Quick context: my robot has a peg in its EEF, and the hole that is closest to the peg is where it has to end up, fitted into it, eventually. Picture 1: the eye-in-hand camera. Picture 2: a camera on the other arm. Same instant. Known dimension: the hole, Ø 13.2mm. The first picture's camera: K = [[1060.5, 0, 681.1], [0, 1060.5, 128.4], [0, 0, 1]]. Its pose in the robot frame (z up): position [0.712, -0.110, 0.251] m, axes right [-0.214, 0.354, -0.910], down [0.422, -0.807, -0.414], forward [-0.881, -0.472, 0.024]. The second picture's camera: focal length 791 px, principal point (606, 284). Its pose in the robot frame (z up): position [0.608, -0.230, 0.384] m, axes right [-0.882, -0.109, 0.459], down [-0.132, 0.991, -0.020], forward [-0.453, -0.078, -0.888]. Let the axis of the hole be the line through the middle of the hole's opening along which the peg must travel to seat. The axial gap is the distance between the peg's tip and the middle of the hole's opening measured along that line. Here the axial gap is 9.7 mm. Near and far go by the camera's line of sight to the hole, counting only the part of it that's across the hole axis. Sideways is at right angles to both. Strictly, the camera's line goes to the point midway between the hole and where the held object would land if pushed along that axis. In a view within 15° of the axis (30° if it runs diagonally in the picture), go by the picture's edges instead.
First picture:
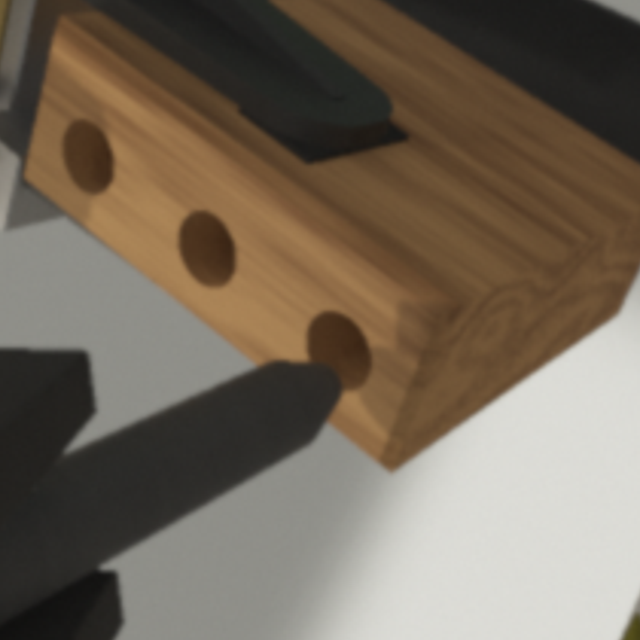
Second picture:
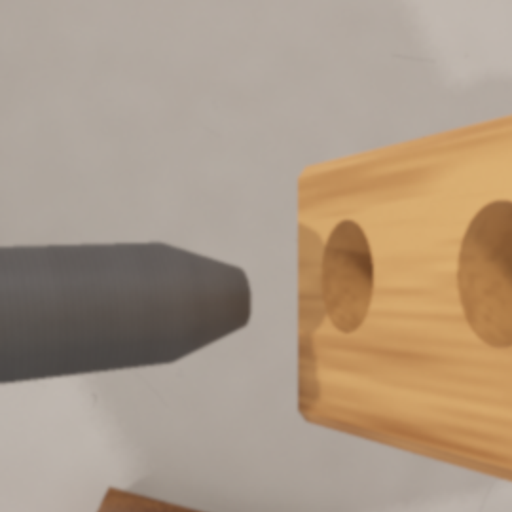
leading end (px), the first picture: (323, 385)
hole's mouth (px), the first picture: (338, 351)
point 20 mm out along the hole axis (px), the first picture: (235, 403)
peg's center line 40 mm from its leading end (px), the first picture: (75, 512)
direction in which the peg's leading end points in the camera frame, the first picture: [0.37, -0.13, 0.92]
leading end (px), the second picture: (240, 297)
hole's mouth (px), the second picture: (346, 276)
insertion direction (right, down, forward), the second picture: [0.72, 0.00, 0.70]
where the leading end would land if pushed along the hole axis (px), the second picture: (324, 296)
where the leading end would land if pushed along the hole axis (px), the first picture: (369, 360)

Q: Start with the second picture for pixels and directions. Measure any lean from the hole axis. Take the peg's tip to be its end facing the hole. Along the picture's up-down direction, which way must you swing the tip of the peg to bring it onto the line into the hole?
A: Downward

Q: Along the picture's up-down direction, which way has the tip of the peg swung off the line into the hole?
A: Upward

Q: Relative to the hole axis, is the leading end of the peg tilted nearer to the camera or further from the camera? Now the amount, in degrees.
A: nearer, 1 degree

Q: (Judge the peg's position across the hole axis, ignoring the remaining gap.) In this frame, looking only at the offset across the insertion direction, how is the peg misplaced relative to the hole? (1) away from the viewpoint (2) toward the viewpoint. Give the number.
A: 1

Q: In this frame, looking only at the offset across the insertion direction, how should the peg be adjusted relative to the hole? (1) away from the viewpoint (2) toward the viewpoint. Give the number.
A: 2

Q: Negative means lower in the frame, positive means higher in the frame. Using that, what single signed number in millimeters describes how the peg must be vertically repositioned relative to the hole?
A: +2 mm

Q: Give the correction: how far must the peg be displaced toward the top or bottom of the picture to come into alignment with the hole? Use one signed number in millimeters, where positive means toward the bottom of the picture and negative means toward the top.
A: -2 mm

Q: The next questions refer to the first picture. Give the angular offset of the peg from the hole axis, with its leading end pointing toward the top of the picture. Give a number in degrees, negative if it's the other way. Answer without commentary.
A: -1

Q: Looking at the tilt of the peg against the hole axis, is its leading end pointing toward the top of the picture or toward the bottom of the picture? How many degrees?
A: down, 1 degree

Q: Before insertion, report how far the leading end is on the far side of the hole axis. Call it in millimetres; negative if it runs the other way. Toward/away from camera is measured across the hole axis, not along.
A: -5

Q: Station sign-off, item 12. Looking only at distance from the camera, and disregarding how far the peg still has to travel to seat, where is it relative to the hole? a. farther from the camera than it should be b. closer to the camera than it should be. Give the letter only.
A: b
